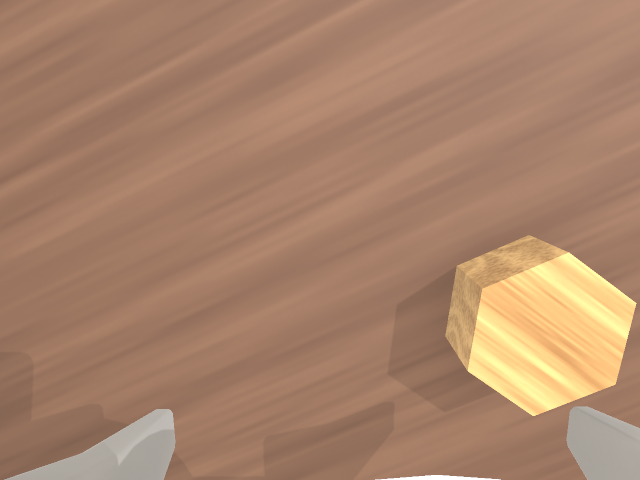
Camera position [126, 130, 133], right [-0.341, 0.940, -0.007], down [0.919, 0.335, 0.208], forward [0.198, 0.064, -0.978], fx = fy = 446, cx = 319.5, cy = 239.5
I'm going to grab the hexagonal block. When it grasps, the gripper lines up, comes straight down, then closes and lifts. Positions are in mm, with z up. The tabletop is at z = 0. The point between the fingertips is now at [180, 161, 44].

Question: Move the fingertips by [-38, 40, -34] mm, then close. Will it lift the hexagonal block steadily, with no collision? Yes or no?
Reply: Yes
